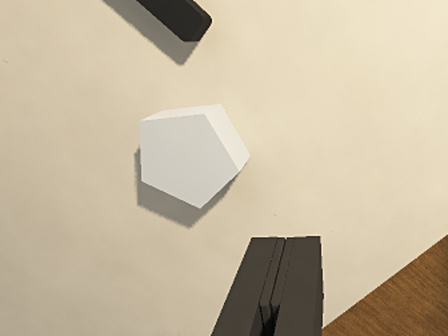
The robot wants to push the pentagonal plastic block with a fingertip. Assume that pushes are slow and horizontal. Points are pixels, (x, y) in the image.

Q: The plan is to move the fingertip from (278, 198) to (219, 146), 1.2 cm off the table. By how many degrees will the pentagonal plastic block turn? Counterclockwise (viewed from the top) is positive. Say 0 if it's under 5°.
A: 30
